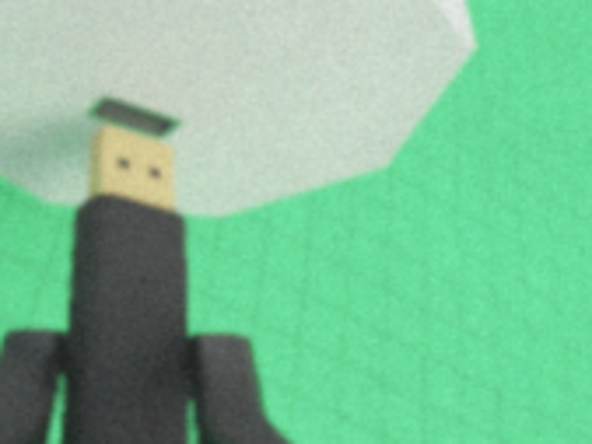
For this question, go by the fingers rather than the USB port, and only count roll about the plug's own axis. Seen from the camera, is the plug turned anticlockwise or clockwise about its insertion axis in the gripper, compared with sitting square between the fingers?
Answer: Clockwise
